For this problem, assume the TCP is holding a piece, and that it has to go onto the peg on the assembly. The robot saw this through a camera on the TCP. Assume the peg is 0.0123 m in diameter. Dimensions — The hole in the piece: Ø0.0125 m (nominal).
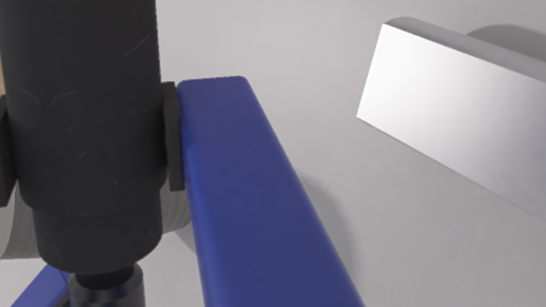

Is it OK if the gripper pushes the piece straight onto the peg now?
Yes. It's lined up and straight, so push it straight on.
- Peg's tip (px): [105, 271]
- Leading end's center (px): [101, 236]
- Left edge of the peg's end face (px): [75, 276]
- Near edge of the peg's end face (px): [107, 289]
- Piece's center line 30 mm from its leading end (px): [82, 58]
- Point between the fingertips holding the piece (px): [92, 121]
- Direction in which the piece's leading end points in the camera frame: [0.05, 0.96, 0.28]
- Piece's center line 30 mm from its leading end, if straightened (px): [82, 58]
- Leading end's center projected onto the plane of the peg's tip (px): [104, 271]
